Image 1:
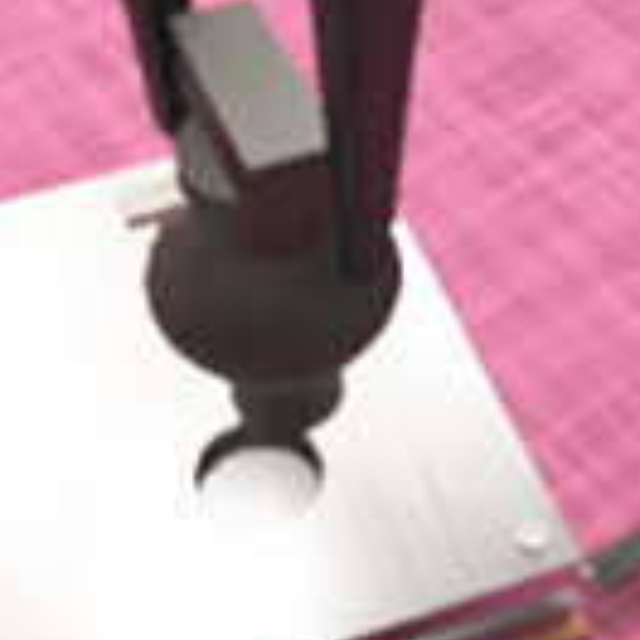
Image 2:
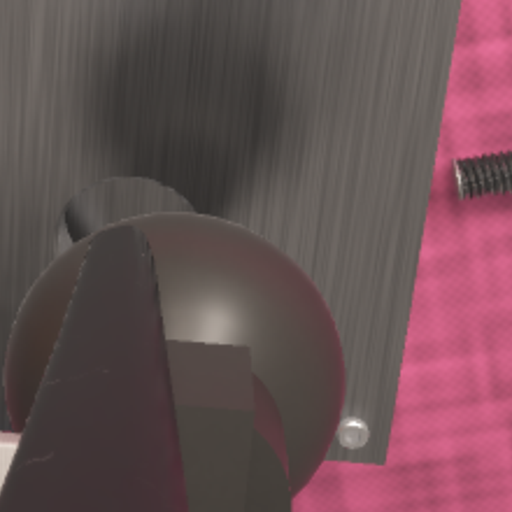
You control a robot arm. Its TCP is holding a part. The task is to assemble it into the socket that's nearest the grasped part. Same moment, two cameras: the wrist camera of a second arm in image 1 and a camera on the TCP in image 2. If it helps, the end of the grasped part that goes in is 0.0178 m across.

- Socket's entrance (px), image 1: (257, 471)
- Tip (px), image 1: (288, 395)
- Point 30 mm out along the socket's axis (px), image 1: (243, 347)
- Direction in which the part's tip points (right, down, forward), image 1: [0.07, 0.63, 0.77]
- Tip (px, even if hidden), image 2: (178, 277)
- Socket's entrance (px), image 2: (129, 245)
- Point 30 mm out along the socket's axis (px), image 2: (111, 381)
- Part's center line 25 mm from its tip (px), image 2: (174, 381)
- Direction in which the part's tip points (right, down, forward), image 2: [0.02, -0.22, 0.98]
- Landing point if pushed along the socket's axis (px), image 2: (181, 229)
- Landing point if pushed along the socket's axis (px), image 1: (292, 442)

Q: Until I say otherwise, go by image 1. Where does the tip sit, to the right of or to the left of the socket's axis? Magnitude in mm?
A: Right, 5.8 mm

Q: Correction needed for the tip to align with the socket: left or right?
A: Left

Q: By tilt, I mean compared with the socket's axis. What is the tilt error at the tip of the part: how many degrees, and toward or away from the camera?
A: 6.0° toward the camera

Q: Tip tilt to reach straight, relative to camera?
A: 6.0° away from the camera.

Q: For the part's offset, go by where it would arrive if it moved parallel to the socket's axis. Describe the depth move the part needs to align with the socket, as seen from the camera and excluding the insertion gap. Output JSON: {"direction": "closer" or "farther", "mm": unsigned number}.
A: {"direction": "closer", "mm": 4.8}

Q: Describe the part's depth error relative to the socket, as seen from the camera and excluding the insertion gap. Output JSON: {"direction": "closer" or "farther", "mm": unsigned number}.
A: {"direction": "farther", "mm": 4.8}

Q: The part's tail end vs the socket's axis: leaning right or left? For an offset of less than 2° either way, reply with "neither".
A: neither
